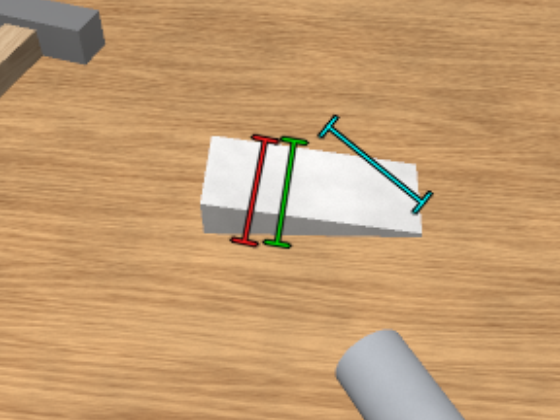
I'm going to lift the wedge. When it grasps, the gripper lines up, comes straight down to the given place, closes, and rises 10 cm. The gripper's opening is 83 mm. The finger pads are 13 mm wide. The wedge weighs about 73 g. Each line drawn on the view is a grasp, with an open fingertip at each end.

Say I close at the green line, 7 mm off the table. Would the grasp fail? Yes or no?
No
